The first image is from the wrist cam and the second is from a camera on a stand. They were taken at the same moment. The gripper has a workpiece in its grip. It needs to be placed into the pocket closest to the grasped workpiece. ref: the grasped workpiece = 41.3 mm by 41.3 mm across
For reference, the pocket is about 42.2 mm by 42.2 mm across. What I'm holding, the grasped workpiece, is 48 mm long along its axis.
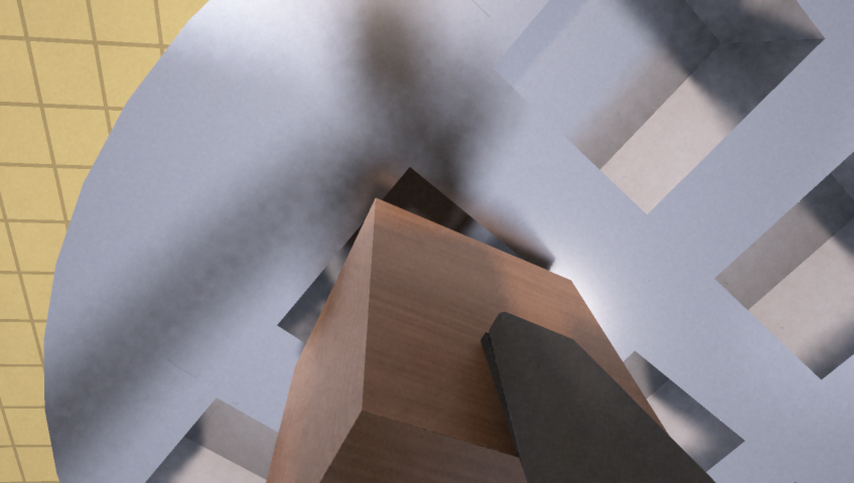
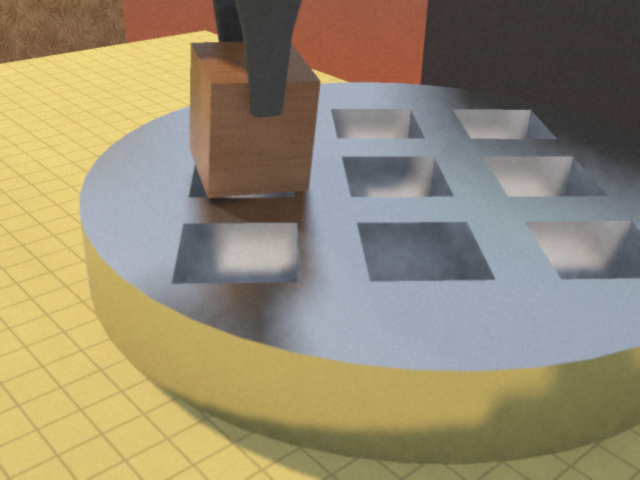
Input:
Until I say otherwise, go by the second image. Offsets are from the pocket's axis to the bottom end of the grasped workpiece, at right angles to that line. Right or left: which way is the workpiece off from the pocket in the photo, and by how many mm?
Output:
Right, 1.8 mm

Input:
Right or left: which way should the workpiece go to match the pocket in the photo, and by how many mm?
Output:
Left, 1.8 mm

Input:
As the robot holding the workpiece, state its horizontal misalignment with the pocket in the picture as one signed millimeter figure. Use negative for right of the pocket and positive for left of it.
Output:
-1.8 mm

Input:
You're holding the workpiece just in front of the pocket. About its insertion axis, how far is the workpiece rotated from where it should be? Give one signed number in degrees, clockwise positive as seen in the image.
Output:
-15°

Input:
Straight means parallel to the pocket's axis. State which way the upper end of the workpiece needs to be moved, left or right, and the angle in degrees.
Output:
Left, 4 degrees

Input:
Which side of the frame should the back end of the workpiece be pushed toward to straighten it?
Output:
Left

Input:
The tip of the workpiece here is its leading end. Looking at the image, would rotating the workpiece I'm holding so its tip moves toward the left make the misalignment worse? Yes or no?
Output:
Yes

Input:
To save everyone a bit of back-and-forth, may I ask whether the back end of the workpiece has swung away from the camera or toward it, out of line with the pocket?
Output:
Toward

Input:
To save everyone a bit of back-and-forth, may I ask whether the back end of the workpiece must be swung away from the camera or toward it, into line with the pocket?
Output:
Away

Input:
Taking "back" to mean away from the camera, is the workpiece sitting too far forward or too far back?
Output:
too far forward

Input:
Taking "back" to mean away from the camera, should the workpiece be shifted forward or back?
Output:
back

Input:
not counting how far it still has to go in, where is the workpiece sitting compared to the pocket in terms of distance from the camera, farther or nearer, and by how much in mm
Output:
nearer, 0.7 mm
